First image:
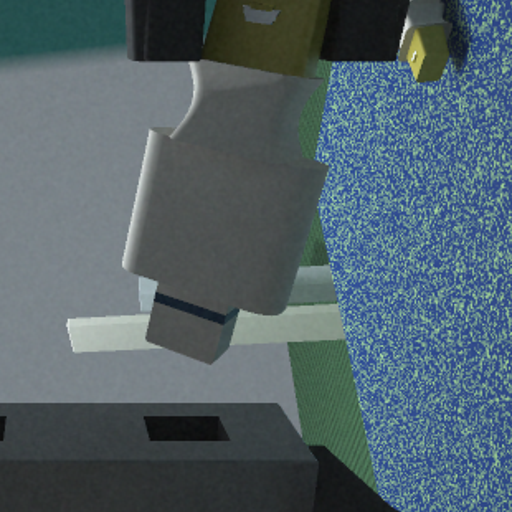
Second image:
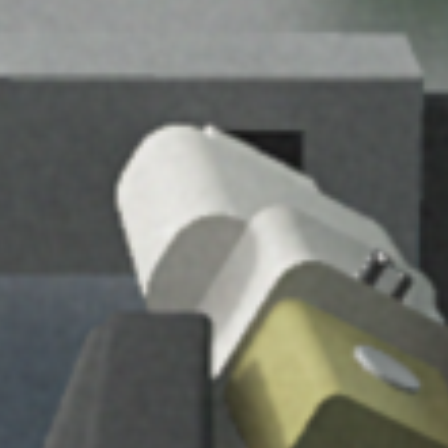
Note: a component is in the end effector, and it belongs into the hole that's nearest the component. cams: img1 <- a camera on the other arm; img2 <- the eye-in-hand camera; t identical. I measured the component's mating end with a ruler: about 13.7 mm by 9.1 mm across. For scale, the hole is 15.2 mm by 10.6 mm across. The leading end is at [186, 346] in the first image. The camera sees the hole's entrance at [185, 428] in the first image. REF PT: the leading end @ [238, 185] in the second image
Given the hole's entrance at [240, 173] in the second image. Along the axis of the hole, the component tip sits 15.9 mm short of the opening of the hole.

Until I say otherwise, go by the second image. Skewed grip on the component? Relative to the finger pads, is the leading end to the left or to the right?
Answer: left

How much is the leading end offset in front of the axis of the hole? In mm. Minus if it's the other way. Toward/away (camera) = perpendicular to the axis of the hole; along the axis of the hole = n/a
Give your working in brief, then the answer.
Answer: The second image: leading end at [238, 185], hole at [240, 173]
The first image: leading end at [186, 346], hole at [185, 428]
Let g be the gap along the axis, d the offset away from the second image's camera, and s the offset to the right in the second image
s ≈ -0.2 mm
In the second image it looks 1.4 mm out along the axis: 0.27 g + 0.96 d = 1.4
In the first image it looks 15.5 mm out along the axis: 0.9 g - 0.43 d + 0.1 s = 15.5
Solving: g = 15.8 mm, d = -3.0 mm
So: +3.0

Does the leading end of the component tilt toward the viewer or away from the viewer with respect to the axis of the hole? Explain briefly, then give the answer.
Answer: Leading end at [238, 185]
50 mm back along its center line: [332, 384]
If it were straight, that would be at [240, 347]
The difference has a component of 41.9 px away from the viewer
At about 11.17 px/mm, that's 41.9 / 11.17 = 3.8 mm
Its back end leans asin(3.8 / 50) = 4° that way, so its leading end points toward the viewer
So: toward

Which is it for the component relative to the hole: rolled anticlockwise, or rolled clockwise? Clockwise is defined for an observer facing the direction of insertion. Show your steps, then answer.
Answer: Across its leading end, its midline runs from [218, 218] to [258, 153]
Matched to the hole, that would run from [238, 222] to [239, 148]
So it's rolled about 31° clockwise
So: clockwise

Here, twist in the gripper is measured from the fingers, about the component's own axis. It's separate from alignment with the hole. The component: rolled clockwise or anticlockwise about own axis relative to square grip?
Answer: clockwise

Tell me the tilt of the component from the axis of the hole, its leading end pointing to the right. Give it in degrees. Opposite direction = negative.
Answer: -9
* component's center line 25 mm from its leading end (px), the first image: [218, 220]
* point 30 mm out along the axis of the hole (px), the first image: [195, 279]
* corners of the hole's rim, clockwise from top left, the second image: [177, 129], [304, 130], [303, 215], [177, 215]
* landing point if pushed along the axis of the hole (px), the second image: [238, 149]
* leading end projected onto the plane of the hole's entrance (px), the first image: [181, 421]

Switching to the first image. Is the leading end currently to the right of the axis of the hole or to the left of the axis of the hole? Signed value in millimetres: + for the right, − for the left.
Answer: -0.8

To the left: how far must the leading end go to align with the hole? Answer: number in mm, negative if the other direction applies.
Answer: -0.8
